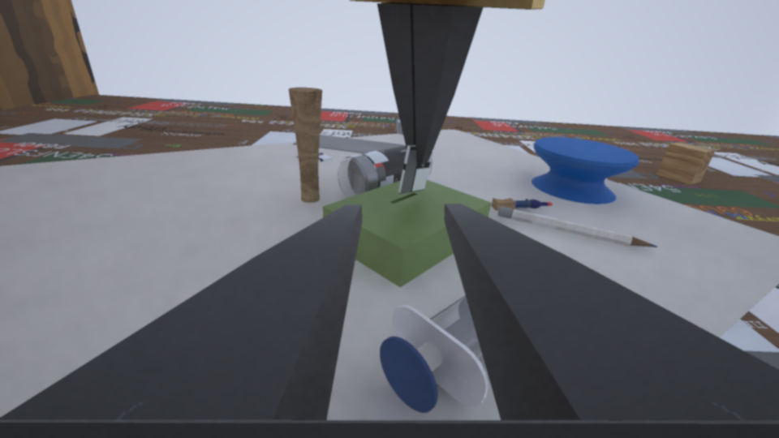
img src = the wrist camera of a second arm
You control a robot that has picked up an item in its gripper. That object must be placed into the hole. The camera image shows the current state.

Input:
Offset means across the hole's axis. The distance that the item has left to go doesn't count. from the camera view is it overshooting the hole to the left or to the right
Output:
to the right
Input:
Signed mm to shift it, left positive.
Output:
4.7 mm
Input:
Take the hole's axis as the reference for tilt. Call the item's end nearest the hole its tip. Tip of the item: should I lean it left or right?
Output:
Right.
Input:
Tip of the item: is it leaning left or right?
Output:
Left.
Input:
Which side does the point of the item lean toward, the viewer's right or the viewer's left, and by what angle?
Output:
The viewer's left, 6°
